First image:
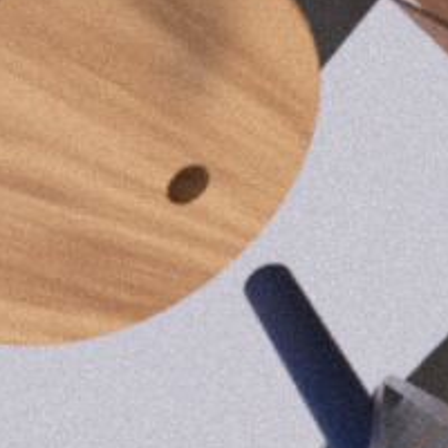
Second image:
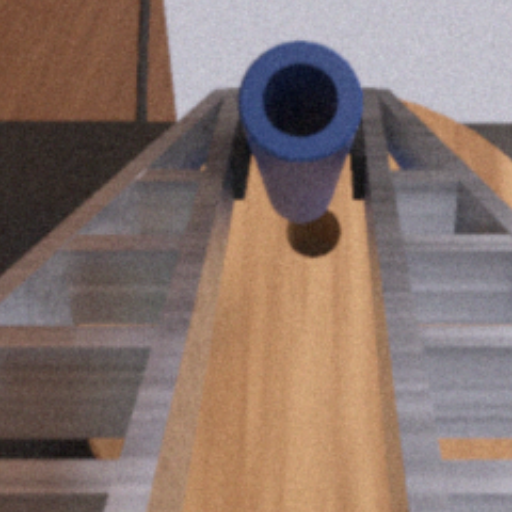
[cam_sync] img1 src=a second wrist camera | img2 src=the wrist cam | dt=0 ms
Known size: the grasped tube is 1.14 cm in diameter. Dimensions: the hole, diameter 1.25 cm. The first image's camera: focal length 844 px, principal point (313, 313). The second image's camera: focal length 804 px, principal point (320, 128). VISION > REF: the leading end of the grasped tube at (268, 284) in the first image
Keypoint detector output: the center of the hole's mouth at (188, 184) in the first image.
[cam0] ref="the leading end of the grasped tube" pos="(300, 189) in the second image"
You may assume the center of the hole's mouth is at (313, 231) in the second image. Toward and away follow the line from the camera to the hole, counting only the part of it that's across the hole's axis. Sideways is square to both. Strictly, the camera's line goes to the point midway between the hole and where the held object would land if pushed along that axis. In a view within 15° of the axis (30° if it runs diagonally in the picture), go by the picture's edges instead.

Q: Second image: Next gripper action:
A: Swing the grasped tube's tail end 16.4 degrees away from the camera, pivoting on its tip. Move the grasped tube 2.5 mm right and 8.2 mm away from the camera. Then guide it straight in.
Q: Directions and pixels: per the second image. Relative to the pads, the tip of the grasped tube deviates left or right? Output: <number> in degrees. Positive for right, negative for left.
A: -1.4
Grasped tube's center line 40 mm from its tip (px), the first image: (344, 412)
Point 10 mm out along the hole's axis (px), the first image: (208, 209)
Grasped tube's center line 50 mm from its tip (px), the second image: (300, 135)
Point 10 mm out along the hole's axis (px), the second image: (313, 214)
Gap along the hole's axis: 42.7 mm
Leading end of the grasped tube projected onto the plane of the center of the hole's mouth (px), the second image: (302, 266)
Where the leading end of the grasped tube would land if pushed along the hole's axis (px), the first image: (172, 167)
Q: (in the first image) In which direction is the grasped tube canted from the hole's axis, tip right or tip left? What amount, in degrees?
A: Right, 5.8 degrees
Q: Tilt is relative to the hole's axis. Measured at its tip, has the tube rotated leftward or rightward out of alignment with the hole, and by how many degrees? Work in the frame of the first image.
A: Rightward, 5.8°
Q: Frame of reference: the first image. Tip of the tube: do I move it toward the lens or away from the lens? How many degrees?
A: Toward the lens, 15.4°
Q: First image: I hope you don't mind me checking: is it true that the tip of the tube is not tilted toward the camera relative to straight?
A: Yes
